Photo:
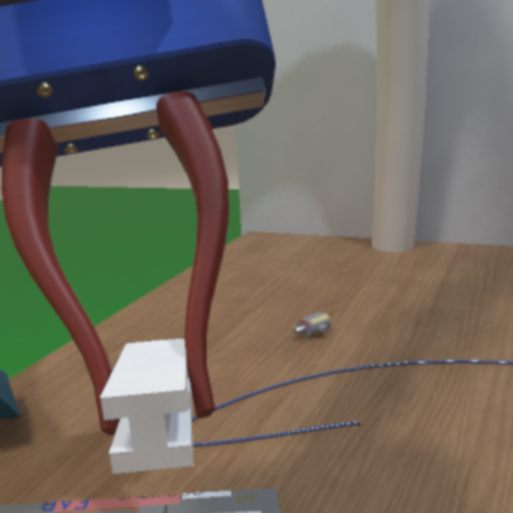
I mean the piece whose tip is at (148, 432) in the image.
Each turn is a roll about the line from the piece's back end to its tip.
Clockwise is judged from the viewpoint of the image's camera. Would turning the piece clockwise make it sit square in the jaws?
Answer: no

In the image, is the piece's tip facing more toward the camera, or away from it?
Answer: toward
